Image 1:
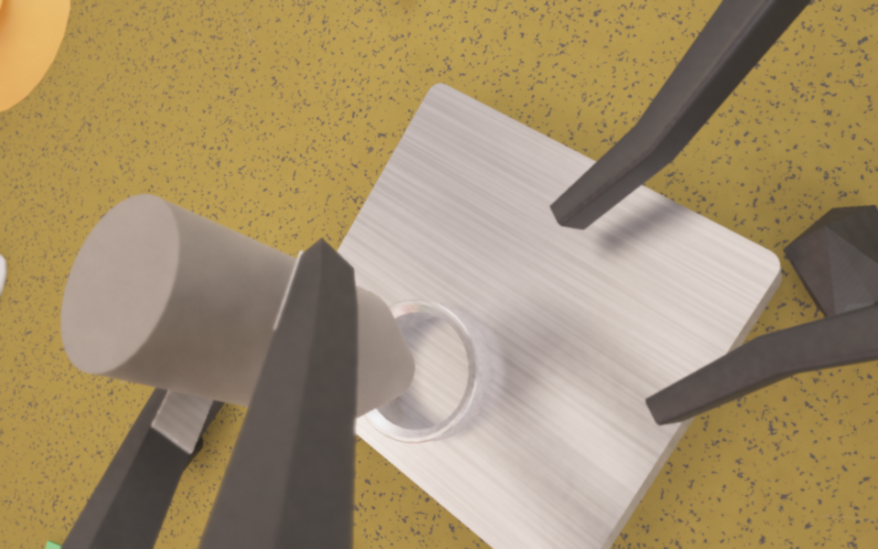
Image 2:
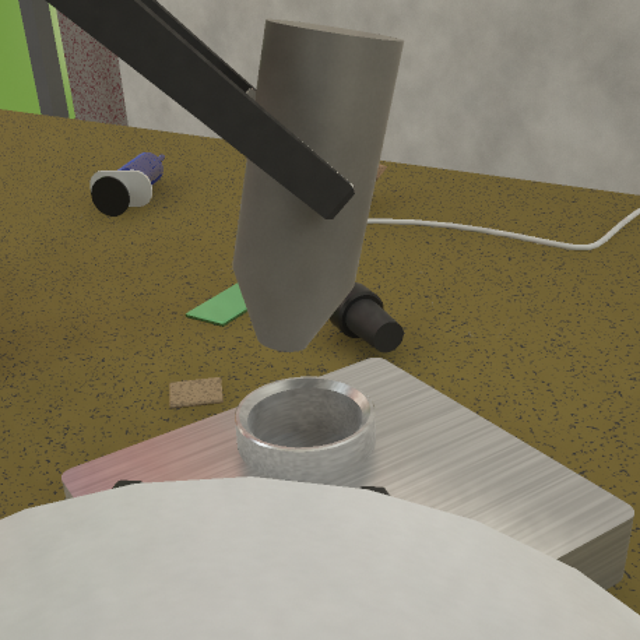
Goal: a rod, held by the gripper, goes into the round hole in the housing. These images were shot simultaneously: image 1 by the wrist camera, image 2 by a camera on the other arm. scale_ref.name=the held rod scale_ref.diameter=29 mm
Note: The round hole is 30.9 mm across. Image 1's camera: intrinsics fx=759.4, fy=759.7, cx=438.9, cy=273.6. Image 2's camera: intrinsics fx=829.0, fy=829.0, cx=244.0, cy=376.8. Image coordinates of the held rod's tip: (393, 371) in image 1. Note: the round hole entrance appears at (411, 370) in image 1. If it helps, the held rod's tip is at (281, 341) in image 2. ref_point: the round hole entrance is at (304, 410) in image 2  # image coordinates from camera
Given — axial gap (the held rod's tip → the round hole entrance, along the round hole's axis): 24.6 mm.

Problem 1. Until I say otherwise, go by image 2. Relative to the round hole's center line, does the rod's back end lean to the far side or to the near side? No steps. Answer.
far side

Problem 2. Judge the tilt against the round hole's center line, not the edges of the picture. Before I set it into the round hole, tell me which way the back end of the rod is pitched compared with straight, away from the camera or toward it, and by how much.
Away from the camera by 4°

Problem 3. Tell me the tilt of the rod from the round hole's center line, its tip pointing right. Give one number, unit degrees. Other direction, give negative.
-13

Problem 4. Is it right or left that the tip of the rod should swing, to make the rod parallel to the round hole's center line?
right

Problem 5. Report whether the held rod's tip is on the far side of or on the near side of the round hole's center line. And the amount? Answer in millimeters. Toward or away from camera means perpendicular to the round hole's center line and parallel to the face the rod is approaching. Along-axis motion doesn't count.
7.0 mm to the near side

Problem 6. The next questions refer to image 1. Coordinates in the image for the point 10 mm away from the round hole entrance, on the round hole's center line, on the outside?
(392, 369)

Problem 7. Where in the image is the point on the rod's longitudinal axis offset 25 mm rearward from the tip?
(318, 347)

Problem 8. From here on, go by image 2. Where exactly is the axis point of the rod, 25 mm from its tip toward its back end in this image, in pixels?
(298, 243)

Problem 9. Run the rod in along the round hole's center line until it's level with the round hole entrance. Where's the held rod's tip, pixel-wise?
(287, 425)

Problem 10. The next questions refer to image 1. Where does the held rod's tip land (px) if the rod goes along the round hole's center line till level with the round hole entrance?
(439, 374)

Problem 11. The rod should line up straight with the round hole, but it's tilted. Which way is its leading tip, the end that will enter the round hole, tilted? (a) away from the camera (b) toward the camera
b

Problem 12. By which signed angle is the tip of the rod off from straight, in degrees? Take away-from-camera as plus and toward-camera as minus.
-9°
